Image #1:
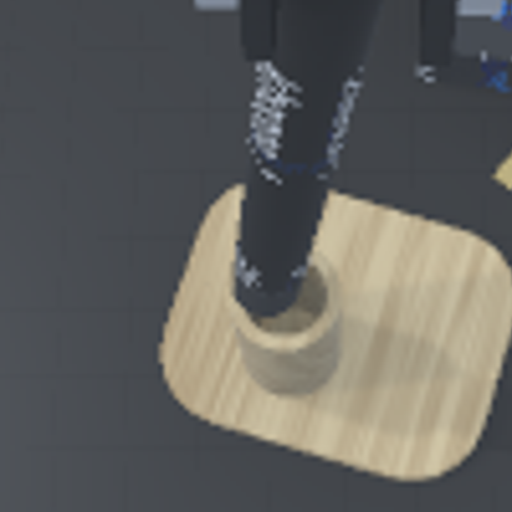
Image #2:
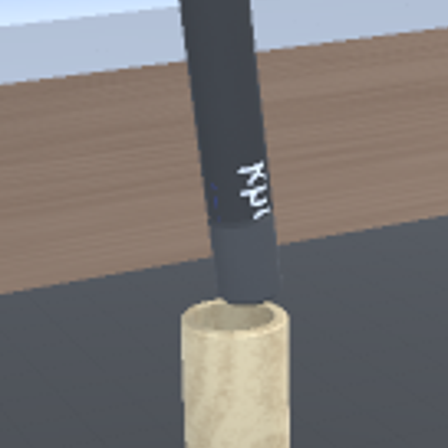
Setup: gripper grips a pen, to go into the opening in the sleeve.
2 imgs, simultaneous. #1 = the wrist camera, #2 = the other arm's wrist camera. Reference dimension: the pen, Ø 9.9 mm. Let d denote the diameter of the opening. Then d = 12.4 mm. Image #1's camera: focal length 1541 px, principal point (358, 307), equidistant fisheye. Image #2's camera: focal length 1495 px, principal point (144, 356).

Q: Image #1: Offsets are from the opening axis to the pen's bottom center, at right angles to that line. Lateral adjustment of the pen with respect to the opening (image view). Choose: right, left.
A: Right
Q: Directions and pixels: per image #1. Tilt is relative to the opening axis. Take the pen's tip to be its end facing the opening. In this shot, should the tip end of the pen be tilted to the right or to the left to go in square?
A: It should be tilted to the right.
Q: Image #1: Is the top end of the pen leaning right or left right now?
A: Right
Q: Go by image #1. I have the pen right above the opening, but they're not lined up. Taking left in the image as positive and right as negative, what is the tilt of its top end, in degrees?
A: -6°
